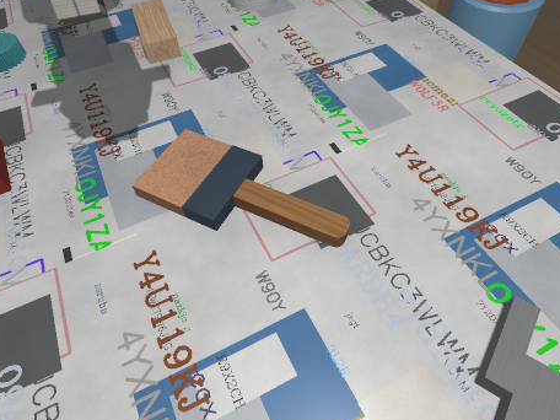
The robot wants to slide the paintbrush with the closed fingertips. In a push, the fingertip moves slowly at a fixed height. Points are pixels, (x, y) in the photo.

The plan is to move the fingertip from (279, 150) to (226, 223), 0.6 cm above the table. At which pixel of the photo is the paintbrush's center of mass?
(226, 186)

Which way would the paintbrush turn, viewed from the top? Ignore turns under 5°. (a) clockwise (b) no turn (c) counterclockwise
a
